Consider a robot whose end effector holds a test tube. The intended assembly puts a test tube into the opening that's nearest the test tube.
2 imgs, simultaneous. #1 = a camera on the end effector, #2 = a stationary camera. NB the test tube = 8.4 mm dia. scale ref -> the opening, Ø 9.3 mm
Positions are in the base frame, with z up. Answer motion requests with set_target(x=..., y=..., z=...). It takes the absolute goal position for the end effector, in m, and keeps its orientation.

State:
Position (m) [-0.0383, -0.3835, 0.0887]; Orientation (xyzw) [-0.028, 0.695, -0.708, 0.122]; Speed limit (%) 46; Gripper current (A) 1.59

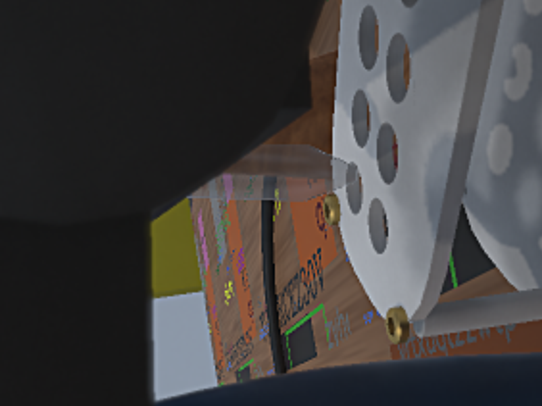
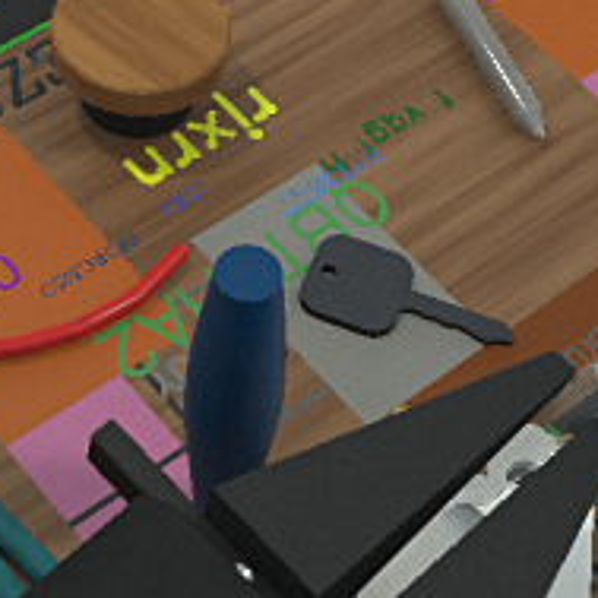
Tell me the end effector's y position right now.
-0.3835
